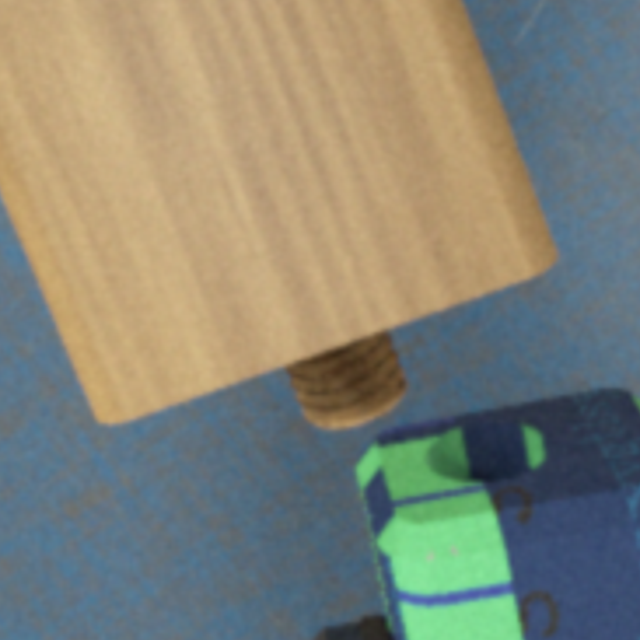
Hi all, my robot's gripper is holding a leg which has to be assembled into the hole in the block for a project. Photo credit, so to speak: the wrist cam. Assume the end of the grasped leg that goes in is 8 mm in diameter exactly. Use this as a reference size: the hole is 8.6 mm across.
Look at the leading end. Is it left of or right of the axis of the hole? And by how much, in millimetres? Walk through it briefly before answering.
Leading end at (356, 400), hole at (485, 451)
Gap along the axis ≈ 6.0 mm
Pushed straight in, it lands at (372, 475)
Its miss has a component of 115.8 px left
Scale that way ≈ 14.12 px/mm
Offset = 115.8 / 14.12 = 8.2 mm
=> left, 8.2 mm
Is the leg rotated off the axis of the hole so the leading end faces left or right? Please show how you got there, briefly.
Leading end at (356, 400)
20 mm back along its center line: (256, 151)
If it were straight, that would be at (301, 139)
The difference has a component of 46.6 px left
At about 14.54 px/mm, that's 46.6 / 14.54 = 3.2 mm
Its rear end leans asin(3.2 / 20) = 9° that way, so its leading end points right
=> right
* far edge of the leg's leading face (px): (353, 376)
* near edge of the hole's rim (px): (493, 481)
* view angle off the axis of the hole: 61 degrees
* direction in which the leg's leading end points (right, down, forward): [0.38, 0.90, 0.18]
